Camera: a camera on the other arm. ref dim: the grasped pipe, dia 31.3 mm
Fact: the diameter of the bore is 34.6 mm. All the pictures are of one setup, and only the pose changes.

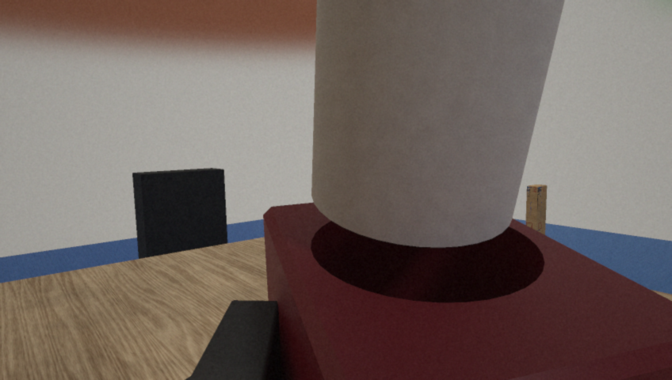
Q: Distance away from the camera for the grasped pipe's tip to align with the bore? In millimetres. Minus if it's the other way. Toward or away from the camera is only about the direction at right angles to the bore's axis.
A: -3.7

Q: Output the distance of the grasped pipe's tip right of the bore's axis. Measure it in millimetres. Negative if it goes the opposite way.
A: -2.4

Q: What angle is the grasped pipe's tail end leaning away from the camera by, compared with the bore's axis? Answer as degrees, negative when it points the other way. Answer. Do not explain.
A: -6

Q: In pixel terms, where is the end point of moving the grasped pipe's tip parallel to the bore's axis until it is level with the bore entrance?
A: x=407, y=232

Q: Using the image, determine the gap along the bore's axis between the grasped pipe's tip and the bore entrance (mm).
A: 6.4 mm

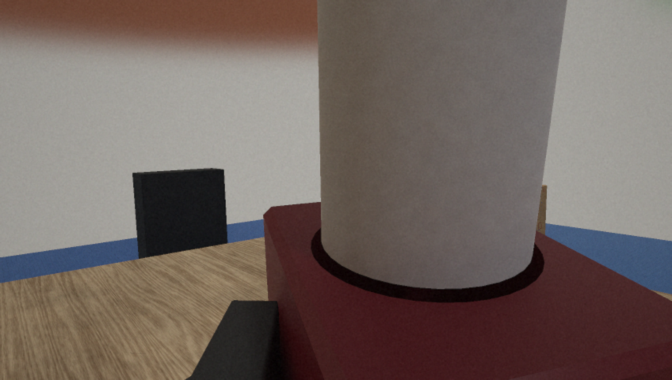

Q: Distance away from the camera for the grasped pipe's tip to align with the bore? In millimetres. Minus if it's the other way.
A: 0.0

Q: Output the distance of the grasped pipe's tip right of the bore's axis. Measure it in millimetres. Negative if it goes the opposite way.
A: 0.0

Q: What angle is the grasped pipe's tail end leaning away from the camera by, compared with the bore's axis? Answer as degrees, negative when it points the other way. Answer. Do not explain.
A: 0

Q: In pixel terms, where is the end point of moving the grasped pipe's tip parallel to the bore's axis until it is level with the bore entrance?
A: x=422, y=242

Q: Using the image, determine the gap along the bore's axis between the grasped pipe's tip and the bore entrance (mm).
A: 0.9 mm

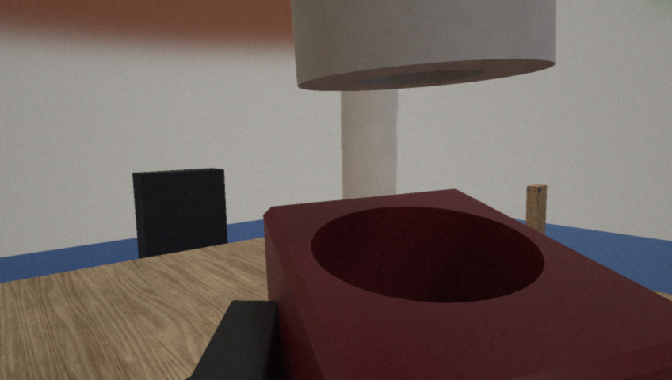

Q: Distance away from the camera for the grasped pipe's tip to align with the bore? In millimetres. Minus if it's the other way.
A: +5.1

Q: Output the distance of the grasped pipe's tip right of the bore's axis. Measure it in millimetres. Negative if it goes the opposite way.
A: -1.6

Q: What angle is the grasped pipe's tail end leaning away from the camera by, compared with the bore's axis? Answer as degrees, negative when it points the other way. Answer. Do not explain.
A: +8

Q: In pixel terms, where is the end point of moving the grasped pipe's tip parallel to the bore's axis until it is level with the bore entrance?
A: x=410, y=256

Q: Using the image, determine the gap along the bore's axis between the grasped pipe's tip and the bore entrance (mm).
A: 25.0 mm

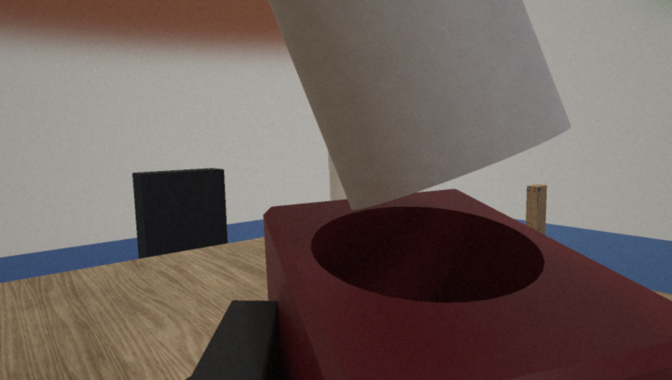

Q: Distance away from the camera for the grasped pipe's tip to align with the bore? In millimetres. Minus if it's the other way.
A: +1.2

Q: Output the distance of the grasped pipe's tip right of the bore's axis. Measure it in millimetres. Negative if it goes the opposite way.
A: +3.8

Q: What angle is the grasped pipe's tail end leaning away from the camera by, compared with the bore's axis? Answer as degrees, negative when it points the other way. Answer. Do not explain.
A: +10

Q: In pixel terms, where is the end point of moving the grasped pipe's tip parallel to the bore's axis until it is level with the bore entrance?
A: x=447, y=248

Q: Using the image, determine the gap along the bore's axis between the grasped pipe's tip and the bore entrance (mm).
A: 12.4 mm

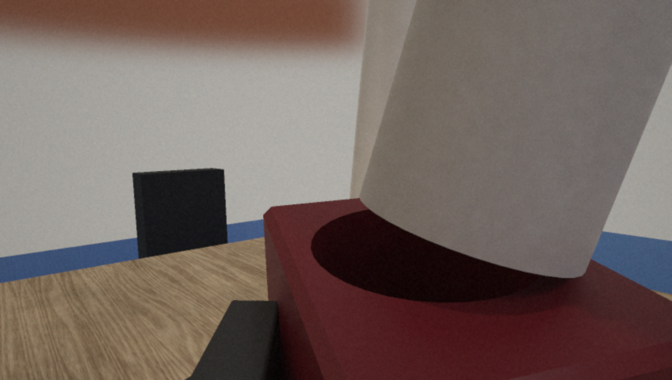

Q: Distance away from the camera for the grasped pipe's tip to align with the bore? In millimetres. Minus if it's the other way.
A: +3.3

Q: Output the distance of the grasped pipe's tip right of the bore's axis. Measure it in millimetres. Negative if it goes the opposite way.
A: +6.0

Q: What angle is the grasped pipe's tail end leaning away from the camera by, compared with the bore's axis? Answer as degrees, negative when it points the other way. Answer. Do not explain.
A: +9

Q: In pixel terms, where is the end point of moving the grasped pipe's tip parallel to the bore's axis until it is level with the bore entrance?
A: x=462, y=255

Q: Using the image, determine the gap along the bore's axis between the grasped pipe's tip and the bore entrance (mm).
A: 4.6 mm

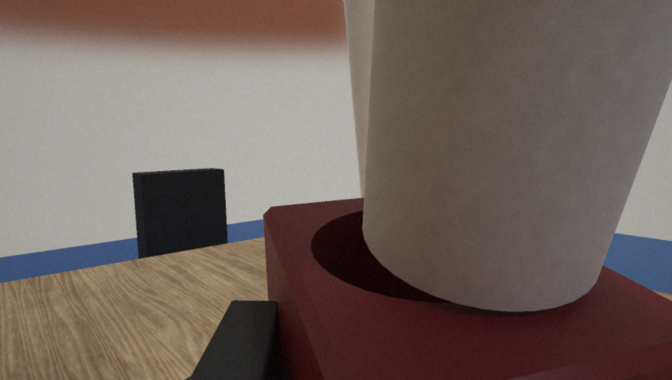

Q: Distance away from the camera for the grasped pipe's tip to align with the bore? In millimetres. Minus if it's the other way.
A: +3.9

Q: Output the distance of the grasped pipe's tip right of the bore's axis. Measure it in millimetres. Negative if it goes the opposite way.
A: +7.3

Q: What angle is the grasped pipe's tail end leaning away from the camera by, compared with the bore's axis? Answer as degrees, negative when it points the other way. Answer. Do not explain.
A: -10

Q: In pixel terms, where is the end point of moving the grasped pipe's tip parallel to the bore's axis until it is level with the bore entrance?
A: x=471, y=258

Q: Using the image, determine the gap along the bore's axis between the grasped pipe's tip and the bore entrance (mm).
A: 4.0 mm

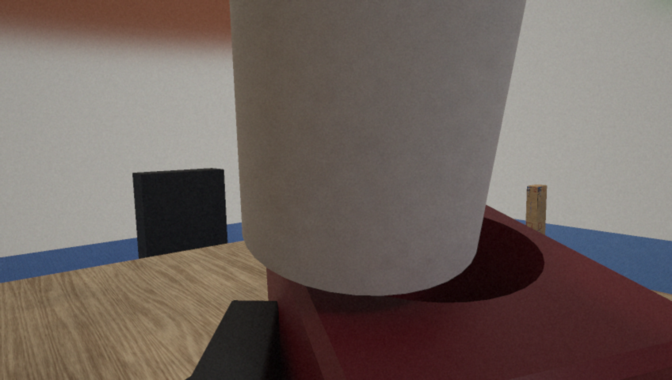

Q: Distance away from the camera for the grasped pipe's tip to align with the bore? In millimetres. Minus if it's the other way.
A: +8.0

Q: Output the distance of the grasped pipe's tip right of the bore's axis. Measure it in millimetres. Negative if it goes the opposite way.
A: -9.2

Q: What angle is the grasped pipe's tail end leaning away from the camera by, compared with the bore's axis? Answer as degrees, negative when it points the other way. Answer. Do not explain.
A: -7

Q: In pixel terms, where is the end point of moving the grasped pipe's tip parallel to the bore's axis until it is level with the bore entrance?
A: x=358, y=262

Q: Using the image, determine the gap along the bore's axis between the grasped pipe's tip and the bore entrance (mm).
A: 5.8 mm
